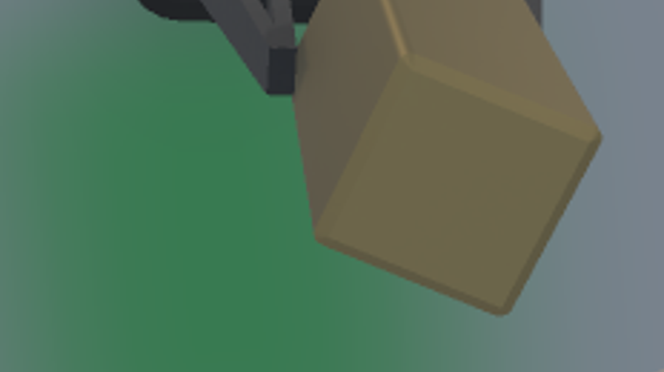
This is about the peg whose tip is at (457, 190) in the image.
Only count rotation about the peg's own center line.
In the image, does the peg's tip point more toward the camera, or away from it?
toward

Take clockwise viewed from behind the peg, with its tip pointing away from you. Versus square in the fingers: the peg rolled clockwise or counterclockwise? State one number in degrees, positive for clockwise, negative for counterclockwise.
-21

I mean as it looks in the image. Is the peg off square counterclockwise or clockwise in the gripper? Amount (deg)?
clockwise, 21°
